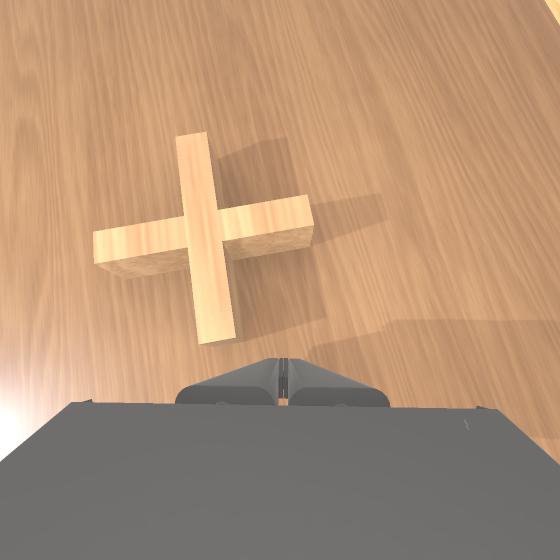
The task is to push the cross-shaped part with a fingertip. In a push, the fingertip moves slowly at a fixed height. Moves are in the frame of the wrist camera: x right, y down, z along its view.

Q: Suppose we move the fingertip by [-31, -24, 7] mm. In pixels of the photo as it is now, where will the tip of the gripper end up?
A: [219, 313]

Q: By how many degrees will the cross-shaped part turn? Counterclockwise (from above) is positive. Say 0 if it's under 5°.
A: -14
